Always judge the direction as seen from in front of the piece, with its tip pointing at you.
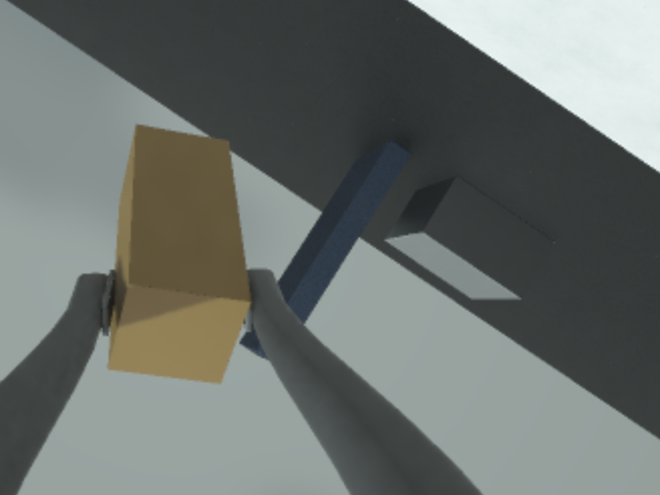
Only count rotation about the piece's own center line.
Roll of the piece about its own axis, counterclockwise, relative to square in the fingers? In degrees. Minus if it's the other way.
13
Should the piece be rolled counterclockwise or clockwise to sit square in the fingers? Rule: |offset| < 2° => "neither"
clockwise
